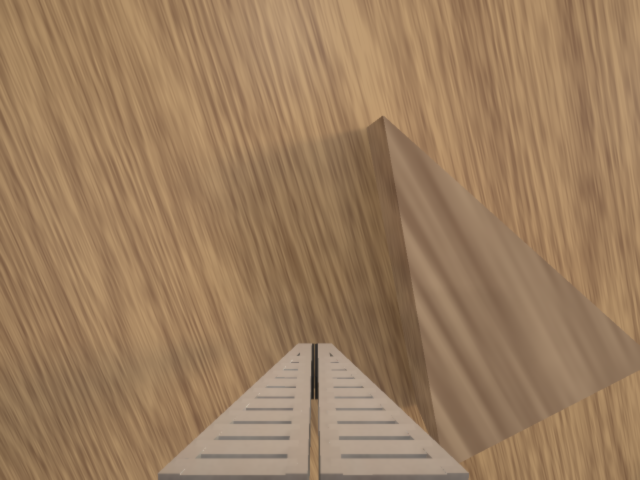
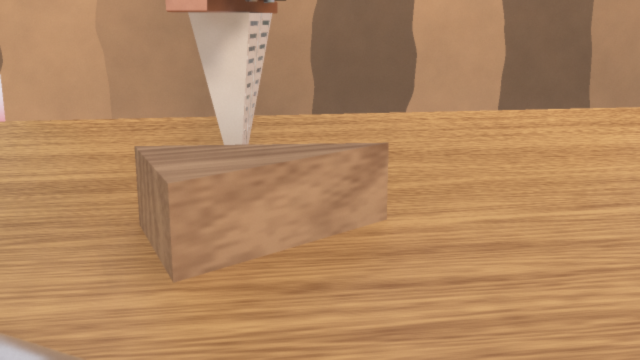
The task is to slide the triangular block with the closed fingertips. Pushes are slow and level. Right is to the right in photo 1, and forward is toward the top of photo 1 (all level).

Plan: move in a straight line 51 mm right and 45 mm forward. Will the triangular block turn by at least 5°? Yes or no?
Yes

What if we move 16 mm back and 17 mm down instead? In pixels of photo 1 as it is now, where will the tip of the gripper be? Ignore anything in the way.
[315, 372]

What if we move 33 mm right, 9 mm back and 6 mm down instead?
[414, 370]

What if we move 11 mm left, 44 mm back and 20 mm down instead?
[286, 437]

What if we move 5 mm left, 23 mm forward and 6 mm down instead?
[297, 276]
